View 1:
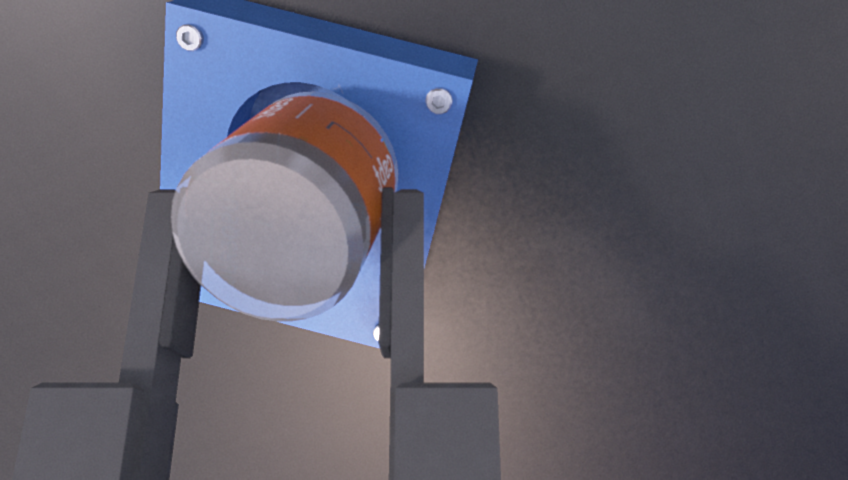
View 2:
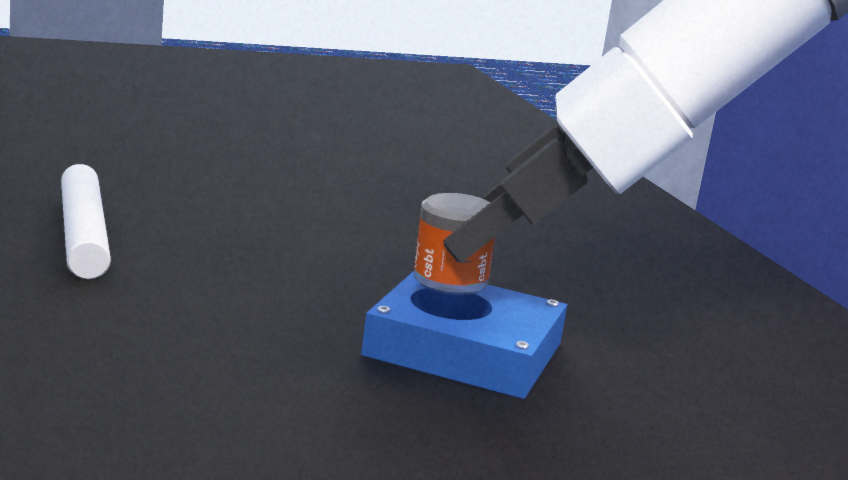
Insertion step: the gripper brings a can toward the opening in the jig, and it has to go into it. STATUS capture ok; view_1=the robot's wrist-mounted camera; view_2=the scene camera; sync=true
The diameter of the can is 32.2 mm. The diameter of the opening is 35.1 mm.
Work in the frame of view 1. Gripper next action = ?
Shift the can 6.3 mm left and 1.9 mm toward the bottom of the picture. Then slide it straight in.
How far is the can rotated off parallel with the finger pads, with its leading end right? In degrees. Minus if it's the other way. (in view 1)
8
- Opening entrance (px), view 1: [303, 162]
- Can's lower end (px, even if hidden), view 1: [323, 166]
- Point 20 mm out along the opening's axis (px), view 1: [273, 199]
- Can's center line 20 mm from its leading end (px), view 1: [292, 204]
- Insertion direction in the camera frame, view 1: [0.13, -0.46, 0.88]
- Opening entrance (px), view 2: [451, 303]
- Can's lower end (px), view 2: [450, 282]
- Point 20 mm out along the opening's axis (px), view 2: [457, 259]
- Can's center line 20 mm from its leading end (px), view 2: [456, 238]
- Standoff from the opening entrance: 6.9 mm
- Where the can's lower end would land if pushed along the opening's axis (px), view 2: [448, 297]
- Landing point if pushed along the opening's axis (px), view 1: [331, 155]
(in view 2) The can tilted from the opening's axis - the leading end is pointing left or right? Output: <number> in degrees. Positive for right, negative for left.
1
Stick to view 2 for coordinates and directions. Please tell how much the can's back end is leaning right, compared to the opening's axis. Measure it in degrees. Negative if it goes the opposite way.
-1
